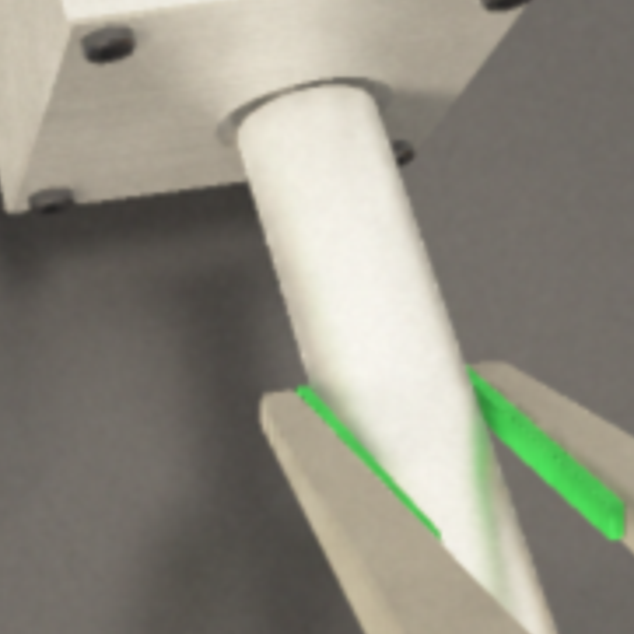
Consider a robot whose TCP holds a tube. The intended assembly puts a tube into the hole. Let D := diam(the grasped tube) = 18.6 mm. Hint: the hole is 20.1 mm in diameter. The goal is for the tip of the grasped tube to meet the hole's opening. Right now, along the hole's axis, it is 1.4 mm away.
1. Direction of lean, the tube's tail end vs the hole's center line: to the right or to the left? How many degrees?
right, 1.8°
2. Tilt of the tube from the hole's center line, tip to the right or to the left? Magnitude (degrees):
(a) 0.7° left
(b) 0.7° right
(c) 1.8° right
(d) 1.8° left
d
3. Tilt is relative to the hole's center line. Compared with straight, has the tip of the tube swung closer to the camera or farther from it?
farther
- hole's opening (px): (303, 115)
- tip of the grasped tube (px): (306, 123)
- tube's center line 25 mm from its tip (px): (360, 291)
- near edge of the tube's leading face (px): (297, 91)
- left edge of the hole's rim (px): (230, 133)
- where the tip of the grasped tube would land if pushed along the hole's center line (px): (303, 113)
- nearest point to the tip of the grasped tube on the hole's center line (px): (306, 124)
